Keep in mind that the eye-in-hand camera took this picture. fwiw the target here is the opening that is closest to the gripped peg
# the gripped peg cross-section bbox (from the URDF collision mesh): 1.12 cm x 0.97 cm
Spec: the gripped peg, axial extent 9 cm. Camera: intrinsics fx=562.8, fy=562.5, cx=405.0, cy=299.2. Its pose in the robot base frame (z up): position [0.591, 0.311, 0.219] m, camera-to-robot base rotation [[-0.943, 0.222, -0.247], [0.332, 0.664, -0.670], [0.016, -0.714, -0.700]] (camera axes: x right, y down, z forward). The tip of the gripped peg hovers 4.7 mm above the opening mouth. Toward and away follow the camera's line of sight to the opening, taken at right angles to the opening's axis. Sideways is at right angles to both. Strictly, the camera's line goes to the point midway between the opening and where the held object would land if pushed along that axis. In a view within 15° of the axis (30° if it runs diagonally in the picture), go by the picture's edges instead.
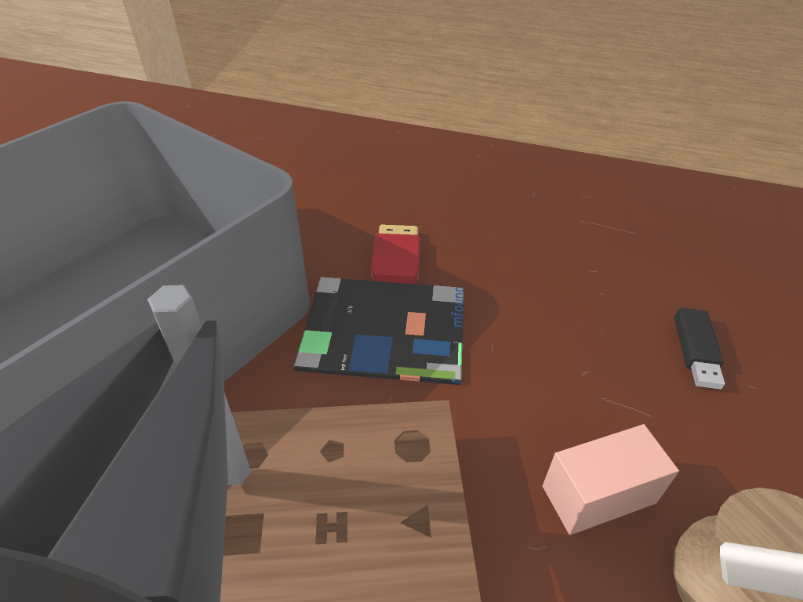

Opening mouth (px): (251, 455)
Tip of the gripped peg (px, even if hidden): (235, 473)
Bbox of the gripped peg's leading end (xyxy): [222, 462, 249, 484]
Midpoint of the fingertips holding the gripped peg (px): (190, 338)
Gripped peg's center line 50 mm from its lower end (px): (204, 390)
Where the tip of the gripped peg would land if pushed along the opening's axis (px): (238, 479)
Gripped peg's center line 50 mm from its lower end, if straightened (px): (203, 391)
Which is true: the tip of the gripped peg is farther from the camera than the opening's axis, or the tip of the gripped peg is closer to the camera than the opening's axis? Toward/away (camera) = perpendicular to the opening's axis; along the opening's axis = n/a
Closer
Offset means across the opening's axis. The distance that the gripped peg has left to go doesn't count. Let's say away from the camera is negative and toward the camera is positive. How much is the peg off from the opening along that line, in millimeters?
+7.3 mm
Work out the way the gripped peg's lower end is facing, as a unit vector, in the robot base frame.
[0.01, 0.00, -1.00]
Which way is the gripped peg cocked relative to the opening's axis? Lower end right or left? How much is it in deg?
Left, 0.4°
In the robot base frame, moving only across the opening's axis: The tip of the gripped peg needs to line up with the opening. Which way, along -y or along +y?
-y
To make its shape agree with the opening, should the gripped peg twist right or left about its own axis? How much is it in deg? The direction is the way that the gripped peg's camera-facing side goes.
0.0°
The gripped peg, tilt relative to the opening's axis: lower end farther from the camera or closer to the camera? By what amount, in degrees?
Closer, 0.1°
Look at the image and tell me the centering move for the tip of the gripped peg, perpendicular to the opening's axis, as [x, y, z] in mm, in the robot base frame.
[-6.2, -8.3, 0.0]
